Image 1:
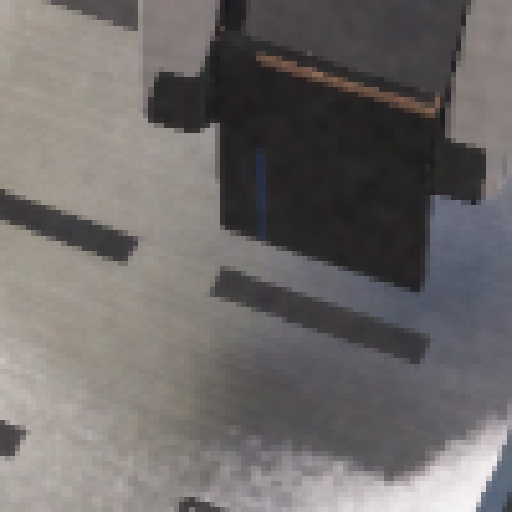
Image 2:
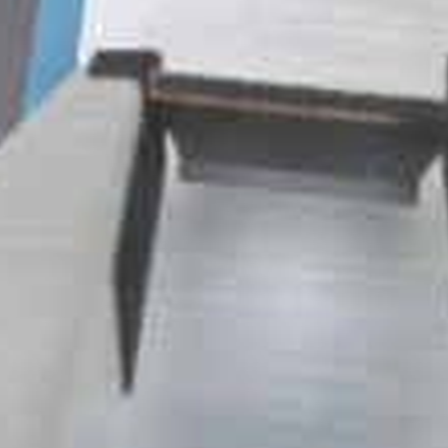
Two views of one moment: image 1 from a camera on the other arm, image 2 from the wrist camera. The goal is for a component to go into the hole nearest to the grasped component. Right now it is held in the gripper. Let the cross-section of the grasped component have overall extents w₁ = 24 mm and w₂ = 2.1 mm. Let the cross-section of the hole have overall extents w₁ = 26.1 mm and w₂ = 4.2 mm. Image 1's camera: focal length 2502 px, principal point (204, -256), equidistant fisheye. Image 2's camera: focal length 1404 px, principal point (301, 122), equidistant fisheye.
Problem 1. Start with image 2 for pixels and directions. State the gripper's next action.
It's lined up and straight, so guide it straight in.
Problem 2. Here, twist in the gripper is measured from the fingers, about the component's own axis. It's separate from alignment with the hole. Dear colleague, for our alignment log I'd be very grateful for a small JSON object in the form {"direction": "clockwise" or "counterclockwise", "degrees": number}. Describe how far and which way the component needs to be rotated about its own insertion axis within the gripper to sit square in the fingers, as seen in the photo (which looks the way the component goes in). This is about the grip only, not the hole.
{"direction": "counterclockwise", "degrees": 6}
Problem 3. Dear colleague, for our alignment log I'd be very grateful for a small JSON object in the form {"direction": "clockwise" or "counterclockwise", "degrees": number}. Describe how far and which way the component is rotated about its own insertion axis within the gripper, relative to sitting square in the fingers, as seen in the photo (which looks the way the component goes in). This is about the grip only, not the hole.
{"direction": "clockwise", "degrees": 6}
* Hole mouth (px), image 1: (319, 315)
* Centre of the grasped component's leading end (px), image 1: (322, 254)
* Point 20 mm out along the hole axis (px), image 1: (322, 210)
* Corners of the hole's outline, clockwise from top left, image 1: (222, 266), (432, 337), (419, 365), (208, 293)
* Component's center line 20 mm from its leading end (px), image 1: (325, 142)
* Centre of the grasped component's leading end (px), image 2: (300, 160)
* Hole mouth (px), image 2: (299, 174)
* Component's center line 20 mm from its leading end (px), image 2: (303, 125)
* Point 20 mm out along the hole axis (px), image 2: (301, 144)
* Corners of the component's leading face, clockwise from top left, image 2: (182, 137), (420, 162), (418, 183), (179, 158)
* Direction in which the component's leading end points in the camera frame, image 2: [-0.02, 0.18, 0.98]
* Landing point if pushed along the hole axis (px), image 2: (298, 176)
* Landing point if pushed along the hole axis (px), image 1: (320, 314)
